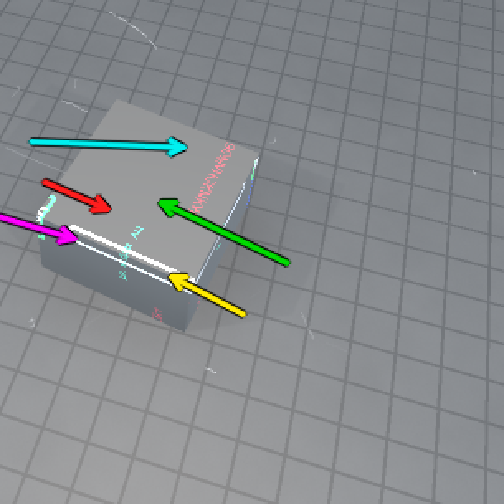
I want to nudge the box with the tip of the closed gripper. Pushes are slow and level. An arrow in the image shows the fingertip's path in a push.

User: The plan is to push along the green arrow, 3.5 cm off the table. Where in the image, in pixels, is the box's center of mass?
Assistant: (149, 210)

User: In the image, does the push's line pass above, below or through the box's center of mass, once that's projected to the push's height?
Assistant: Through it

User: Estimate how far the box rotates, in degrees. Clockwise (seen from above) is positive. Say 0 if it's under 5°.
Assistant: 0
